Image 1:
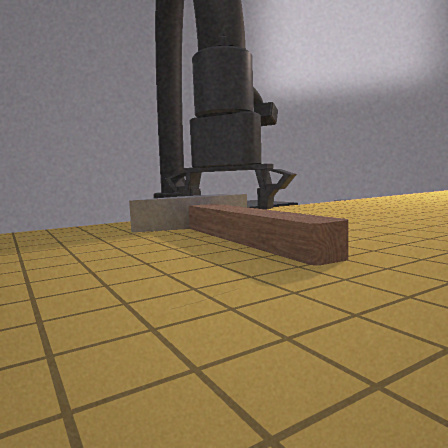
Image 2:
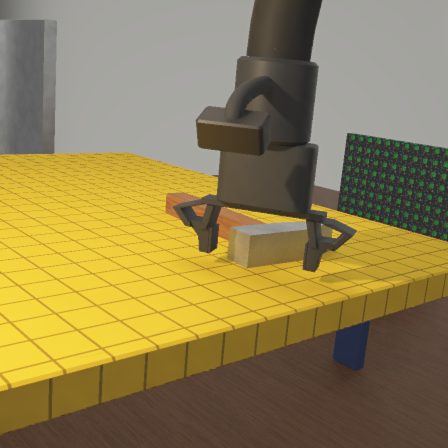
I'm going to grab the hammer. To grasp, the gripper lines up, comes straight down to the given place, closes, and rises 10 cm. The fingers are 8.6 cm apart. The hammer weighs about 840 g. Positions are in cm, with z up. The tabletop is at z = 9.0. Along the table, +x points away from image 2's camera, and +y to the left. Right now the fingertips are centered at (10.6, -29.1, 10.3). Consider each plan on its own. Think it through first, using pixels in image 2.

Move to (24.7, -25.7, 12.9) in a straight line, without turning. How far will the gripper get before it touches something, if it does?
Path of the gripper's tip: (258, 258) to (222, 197)
Height above the table: 1.3 cm to 3.9 cm
After 4.8 cm, a finger hits the hammer at (291, 230).
Answer: About 4.8 cm

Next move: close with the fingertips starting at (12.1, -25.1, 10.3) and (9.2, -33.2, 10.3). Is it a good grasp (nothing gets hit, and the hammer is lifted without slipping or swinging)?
Open fingertips: (213, 250) and (304, 267)
Their height above the table: 1.3 cm
Way in: clear.
The fingers overlap it by 1.9 cm from their tips.
They meet a corner or a slope.
That's too steep for friction to hold.
Answer: No.
